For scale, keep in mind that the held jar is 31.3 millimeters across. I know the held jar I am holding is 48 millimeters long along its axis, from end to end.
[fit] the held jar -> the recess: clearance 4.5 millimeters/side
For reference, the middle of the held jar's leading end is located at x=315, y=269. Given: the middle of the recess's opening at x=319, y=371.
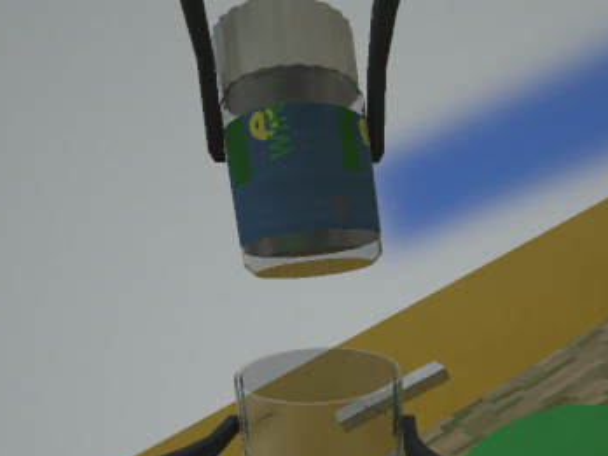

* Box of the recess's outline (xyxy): [239, 348, 396, 402]
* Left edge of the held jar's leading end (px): x=254, y=275
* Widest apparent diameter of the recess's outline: 157 px
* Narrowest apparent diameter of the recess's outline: 53 px
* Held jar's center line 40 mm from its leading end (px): x=289, y=80
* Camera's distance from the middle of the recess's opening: 14.0 cm
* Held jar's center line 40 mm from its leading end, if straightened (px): x=303, y=60
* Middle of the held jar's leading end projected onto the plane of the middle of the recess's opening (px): x=321, y=380
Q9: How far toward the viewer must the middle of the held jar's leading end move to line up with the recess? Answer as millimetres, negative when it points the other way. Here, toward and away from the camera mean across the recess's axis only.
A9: -6.4
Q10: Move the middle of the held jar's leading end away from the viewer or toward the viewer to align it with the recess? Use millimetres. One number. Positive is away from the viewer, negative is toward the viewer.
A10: +6.4
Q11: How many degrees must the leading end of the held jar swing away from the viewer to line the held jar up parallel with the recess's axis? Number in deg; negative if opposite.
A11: +17
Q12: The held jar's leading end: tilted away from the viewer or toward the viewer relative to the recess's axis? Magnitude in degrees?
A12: Toward, 17 degrees
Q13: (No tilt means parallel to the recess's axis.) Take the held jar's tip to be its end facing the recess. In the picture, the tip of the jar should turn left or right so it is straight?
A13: left
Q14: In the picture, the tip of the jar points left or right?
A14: right
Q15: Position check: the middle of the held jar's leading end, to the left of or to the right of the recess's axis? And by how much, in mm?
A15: Right, 0.4 mm
